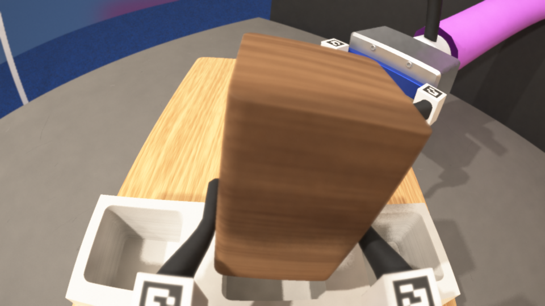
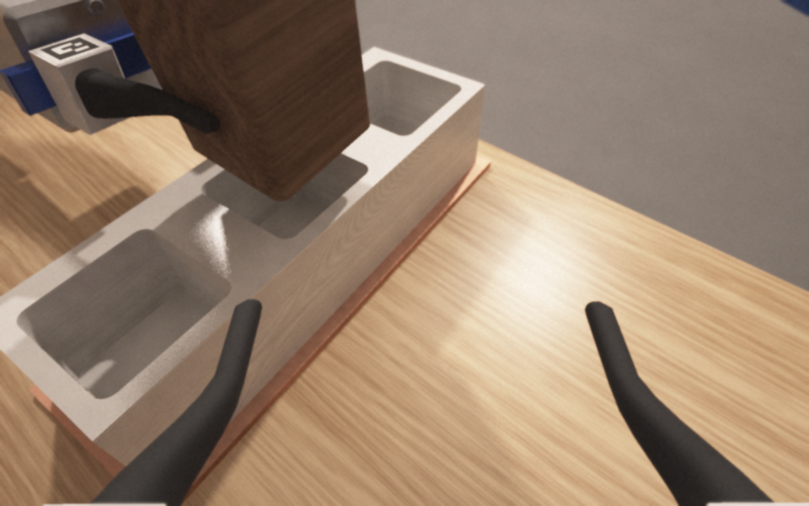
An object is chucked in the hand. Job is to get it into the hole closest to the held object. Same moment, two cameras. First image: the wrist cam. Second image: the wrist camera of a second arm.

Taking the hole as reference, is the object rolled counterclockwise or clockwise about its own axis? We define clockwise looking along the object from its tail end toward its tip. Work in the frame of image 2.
Clockwise
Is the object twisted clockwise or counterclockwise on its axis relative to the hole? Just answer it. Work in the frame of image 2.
Clockwise
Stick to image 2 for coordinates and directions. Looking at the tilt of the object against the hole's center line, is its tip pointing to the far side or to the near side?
Far side
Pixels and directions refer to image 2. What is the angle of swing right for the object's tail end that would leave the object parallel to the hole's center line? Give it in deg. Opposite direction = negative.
3
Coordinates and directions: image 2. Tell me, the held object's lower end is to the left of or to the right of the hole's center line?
Right
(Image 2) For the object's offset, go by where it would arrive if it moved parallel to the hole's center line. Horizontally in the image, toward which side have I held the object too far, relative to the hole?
The right.
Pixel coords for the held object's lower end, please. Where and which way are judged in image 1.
(273, 230)
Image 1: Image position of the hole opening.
(272, 254)
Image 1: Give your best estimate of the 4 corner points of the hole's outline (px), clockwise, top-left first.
(226, 213), (314, 214), (327, 298), (221, 300)
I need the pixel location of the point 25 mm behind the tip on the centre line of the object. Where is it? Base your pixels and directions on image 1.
(286, 192)
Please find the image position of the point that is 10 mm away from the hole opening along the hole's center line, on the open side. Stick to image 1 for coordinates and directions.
(275, 244)
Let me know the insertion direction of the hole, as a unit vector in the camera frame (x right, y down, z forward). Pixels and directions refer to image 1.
[-0.09, 0.73, 0.67]
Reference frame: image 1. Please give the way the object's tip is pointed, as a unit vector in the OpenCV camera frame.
[-0.19, 0.75, 0.63]
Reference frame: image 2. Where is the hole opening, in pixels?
(286, 178)
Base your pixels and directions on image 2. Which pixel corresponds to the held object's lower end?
(282, 134)
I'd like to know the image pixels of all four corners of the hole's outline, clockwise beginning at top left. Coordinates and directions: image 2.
(195, 189), (284, 127), (373, 167), (287, 243)
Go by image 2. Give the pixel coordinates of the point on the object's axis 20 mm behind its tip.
(267, 86)
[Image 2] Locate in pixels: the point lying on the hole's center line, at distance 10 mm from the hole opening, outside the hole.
(280, 157)
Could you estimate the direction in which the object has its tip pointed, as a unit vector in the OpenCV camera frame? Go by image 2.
[0.04, 0.57, 0.82]
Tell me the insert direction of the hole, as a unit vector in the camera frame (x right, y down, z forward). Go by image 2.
[0.02, 0.65, 0.76]
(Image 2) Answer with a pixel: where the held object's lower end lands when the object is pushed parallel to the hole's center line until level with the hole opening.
(292, 178)
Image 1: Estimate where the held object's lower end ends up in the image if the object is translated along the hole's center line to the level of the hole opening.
(269, 250)
